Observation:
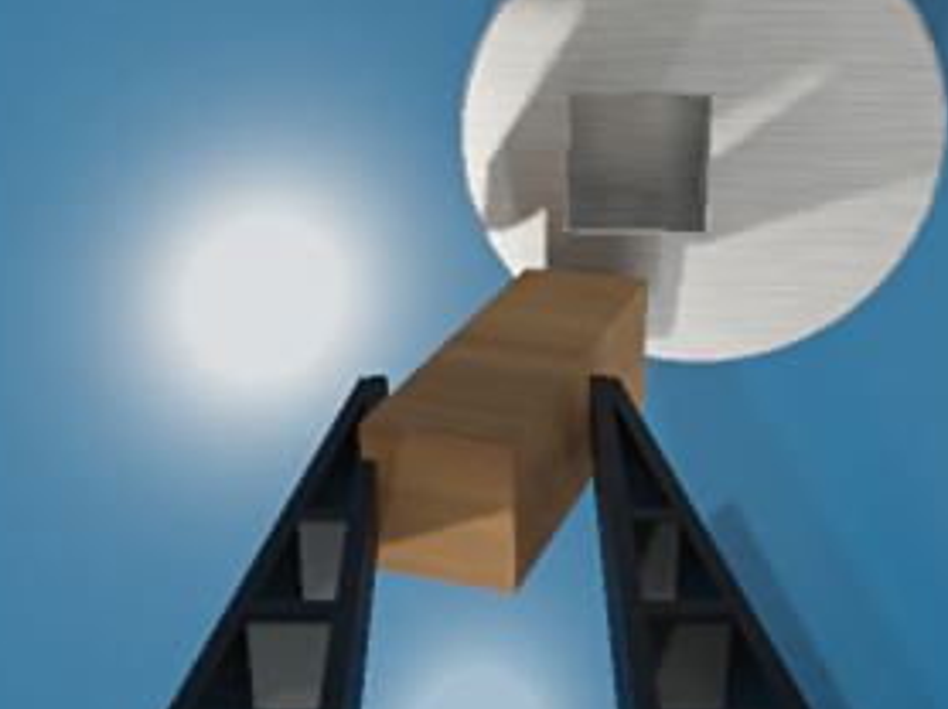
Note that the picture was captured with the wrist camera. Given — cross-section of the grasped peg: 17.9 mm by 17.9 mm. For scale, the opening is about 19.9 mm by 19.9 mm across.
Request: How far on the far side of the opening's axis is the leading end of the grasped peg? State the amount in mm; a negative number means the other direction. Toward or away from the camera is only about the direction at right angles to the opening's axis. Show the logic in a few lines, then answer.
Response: Tip at (585, 332), opening at (638, 164)
Gap along the axis ≈ 9.7 mm
Pushed straight in, it lands at (586, 308)
Its miss has a component of 144.5 px away from the camera
Scale that way ≈ 6.56 px/mm
Offset = 144.5 / 6.56 = 22.0 mm
Answer: 22.0
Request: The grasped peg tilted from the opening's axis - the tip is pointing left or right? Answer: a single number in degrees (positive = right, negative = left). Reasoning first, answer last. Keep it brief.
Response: Tip at (585, 332)
50 mm back along its center line: (447, 496)
If it were straight, that would be at (576, 500)
The difference has a component of 129.9 px left
At about 9.09 px/mm, that's 129.9 / 9.09 = 14.3 mm
Its back end leans asin(14.3 / 50) = 17° that way, so its tip points right
Answer: 17
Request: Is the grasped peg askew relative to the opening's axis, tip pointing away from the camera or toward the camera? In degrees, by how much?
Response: 1° toward
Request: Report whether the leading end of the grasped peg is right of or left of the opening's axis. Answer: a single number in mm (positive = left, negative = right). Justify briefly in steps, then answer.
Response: Tip at (585, 332), opening at (638, 164)
Gap along the axis ≈ 9.7 mm
Pushed straight in, it lands at (586, 308)
Its miss has a component of 50.4 px left
Scale that way ≈ 6.91 px/mm
Offset = 50.4 / 6.91 = 7.3 mm
Answer: 7.3
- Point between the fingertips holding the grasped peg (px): (489, 407)
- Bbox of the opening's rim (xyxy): [567, 95, 711, 232]
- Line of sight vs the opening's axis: 15°
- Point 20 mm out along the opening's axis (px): (640, 204)
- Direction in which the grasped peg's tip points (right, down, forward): [0.36, -0.30, 0.88]
